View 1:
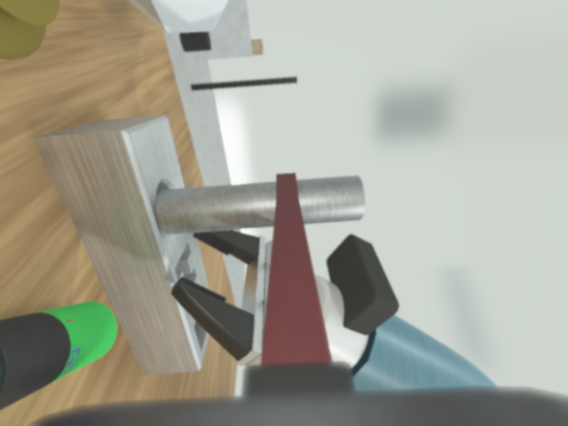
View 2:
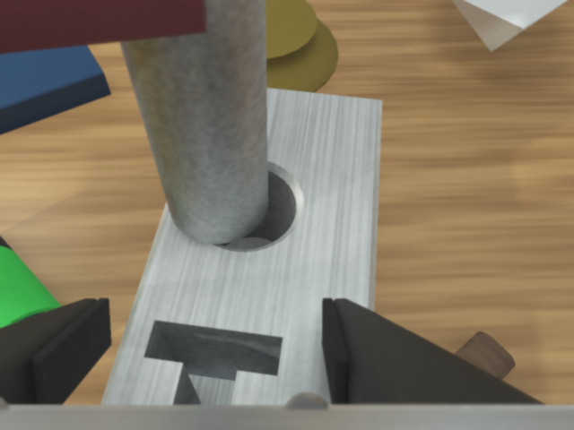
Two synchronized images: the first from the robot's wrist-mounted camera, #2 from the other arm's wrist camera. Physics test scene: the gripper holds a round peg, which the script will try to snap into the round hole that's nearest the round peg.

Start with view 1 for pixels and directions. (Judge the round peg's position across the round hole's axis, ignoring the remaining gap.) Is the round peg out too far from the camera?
No
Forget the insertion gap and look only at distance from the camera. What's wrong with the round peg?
Too close to the camera.
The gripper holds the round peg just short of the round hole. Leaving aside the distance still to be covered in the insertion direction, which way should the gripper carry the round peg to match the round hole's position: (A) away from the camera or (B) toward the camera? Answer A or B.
A
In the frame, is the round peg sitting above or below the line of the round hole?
Below
